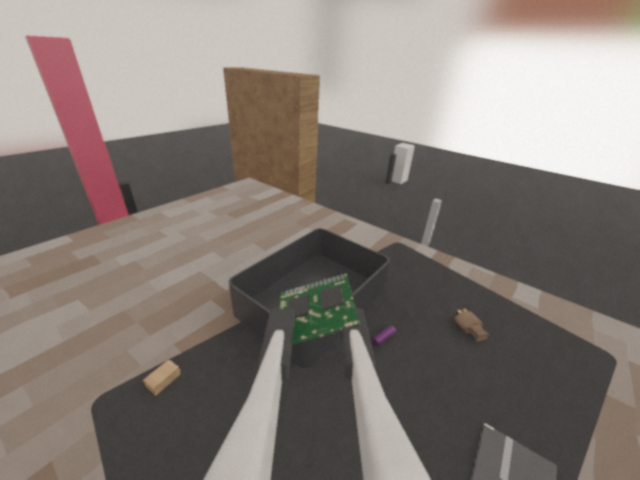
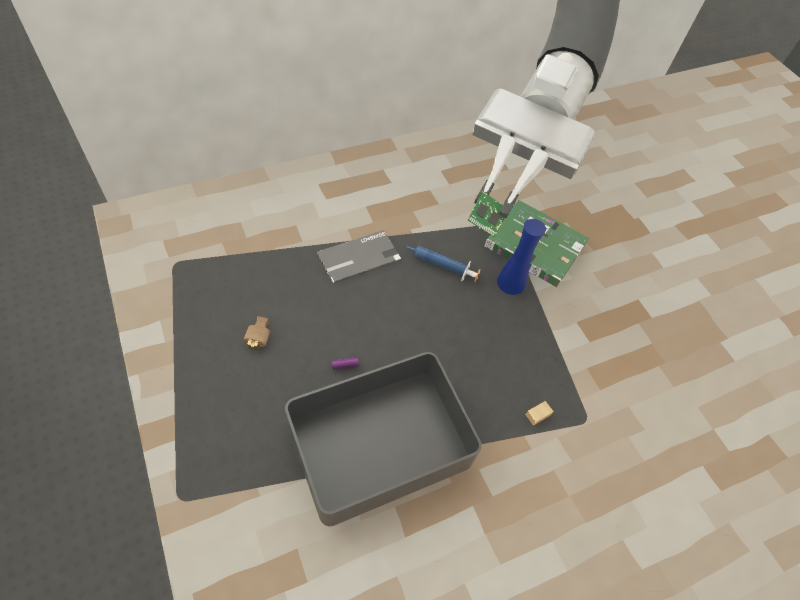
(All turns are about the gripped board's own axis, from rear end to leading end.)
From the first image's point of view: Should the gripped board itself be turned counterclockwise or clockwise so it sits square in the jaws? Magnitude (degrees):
17° clockwise
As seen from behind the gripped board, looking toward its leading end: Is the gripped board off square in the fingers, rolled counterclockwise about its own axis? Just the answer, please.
Yes
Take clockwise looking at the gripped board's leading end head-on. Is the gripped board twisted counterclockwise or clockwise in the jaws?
Clockwise
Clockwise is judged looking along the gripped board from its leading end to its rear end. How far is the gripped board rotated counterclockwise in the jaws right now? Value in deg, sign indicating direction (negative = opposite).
-17
